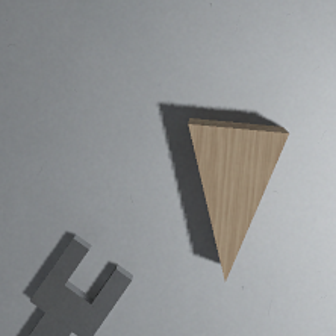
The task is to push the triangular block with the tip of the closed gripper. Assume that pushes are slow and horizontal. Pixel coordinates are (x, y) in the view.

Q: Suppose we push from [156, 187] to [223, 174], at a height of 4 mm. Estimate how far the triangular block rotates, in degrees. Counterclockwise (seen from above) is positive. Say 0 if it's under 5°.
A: 0

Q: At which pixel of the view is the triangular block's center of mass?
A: [233, 174]

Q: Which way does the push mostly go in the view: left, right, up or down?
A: right
